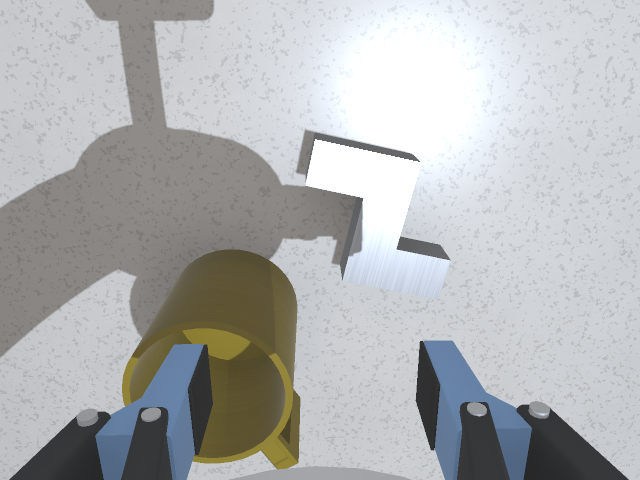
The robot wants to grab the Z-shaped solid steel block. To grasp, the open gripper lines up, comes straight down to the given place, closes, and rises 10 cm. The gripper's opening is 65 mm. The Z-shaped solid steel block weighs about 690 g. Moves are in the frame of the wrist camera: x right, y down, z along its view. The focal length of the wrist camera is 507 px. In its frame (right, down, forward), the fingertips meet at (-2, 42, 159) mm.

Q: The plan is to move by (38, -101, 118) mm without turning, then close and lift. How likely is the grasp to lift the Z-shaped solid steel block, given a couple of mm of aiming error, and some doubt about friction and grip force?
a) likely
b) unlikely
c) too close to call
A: b
